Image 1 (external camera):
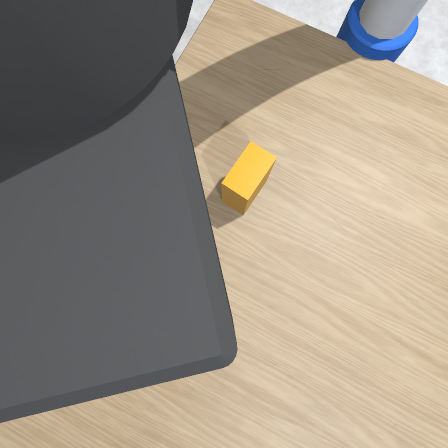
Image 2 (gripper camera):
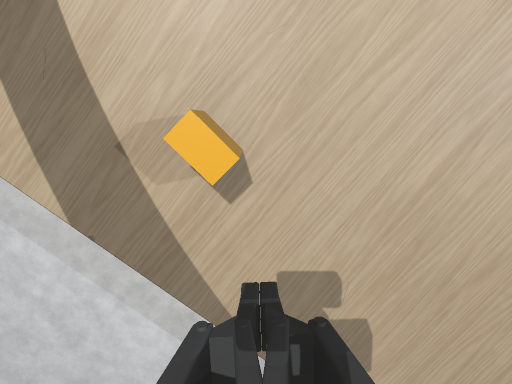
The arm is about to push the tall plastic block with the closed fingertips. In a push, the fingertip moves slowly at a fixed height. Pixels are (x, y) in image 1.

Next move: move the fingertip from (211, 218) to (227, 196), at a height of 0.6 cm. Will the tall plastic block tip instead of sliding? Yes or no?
No
